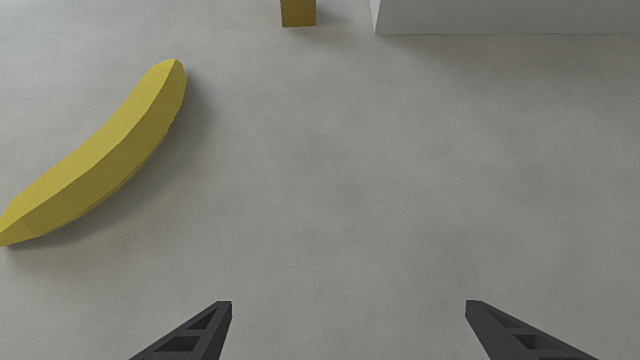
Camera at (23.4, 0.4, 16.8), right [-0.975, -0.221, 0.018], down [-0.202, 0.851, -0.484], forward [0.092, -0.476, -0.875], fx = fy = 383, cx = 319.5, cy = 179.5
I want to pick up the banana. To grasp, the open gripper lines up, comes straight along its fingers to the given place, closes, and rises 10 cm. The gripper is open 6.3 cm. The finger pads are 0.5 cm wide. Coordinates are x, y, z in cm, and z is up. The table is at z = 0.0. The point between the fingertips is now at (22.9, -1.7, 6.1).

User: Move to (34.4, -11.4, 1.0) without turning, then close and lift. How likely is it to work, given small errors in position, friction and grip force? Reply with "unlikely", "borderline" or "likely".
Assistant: likely

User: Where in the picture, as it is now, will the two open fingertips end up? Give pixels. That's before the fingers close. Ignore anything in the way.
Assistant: (103, 91) and (222, 92)

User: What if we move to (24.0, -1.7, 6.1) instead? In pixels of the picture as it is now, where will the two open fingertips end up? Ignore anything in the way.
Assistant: (193, 299) and (425, 299)

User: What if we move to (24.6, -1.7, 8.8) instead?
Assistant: (132, 266) and (429, 266)
